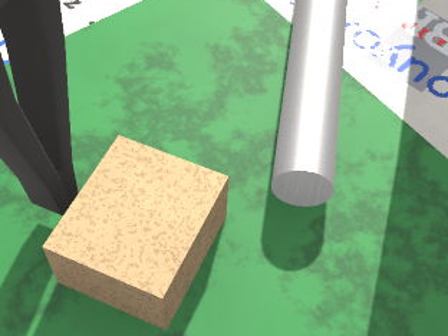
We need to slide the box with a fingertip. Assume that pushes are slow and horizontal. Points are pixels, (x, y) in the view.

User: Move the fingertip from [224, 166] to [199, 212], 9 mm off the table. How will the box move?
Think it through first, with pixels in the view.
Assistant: In the view, it goes mostly down.
The center of mass is at [141, 229]. Projected to the push's height, it's at [143, 238].
The push's line passes right of the center of mass.
Pushing down, right of the center of mass, turns it clockwise.
Answer: It slides, and turns clockwise by about 10° (seen from above).
